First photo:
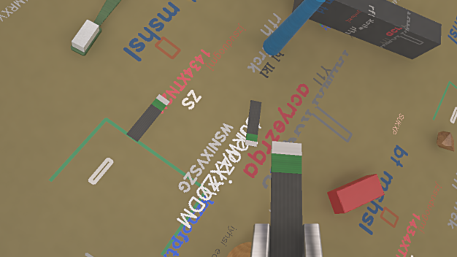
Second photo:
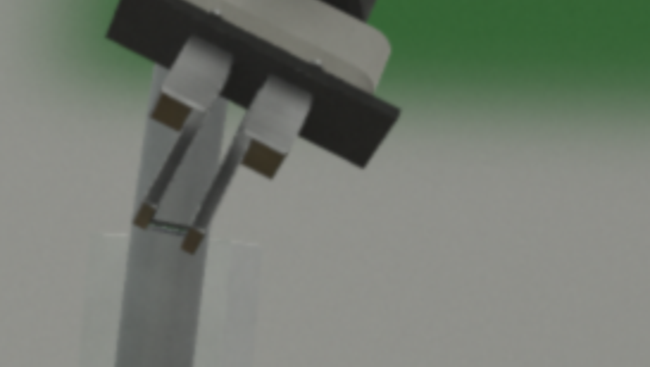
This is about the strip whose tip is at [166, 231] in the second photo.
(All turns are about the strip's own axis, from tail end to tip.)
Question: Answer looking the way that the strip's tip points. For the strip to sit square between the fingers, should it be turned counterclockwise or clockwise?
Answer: Counterclockwise
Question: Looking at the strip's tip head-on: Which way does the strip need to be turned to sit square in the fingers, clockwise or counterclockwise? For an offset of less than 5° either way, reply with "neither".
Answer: Clockwise
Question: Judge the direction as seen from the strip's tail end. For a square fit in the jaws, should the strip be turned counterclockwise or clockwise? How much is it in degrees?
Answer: 17° counterclockwise
